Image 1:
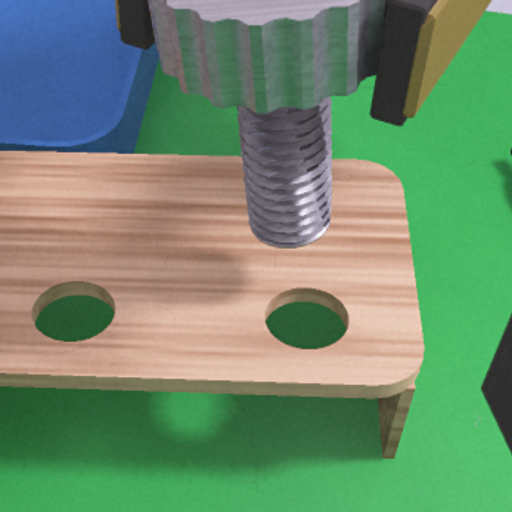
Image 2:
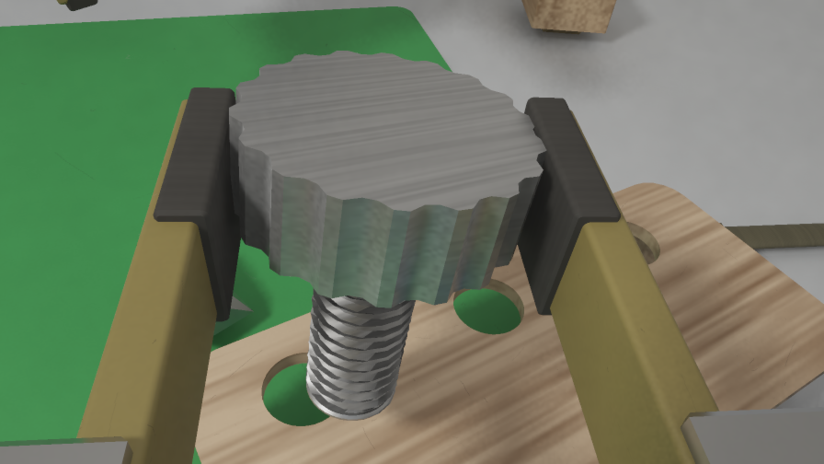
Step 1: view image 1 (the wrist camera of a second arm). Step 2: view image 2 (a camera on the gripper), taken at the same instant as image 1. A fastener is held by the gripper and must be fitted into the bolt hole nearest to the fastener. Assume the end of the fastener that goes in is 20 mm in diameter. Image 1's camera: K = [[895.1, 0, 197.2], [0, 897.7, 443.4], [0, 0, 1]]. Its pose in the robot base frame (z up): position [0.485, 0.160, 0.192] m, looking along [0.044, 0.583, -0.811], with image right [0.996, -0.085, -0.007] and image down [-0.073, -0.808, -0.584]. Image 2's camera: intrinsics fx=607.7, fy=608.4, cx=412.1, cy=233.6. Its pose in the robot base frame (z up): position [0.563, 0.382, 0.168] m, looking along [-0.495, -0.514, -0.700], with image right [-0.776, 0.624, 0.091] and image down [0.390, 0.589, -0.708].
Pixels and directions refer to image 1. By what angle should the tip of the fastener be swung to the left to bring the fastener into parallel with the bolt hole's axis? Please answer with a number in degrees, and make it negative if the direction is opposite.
6
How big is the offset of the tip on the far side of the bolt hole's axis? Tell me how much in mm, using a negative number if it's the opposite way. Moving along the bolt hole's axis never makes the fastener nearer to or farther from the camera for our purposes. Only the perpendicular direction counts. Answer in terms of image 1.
13
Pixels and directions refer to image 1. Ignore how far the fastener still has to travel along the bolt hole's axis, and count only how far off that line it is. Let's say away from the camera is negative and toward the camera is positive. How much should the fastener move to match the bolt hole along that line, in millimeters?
+13 mm
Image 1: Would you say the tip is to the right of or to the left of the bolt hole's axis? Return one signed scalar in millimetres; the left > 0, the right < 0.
7
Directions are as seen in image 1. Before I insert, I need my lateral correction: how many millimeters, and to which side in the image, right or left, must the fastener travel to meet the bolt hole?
7 mm, right
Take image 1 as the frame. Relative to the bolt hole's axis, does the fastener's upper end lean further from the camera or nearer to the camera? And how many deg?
4 degrees nearer
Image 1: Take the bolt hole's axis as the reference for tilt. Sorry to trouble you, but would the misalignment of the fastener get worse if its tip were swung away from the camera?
Yes
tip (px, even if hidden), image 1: (290, 221)
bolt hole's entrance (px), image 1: (306, 317)
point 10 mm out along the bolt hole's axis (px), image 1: (310, 288)
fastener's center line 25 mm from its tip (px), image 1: (285, 134)
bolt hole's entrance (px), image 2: (304, 387)
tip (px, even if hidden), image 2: (350, 384)
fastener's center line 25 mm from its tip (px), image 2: (363, 303)
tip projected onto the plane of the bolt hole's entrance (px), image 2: (348, 424)
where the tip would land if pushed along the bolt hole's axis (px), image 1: (284, 276)
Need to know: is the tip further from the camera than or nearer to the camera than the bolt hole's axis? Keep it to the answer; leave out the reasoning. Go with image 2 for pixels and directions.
nearer
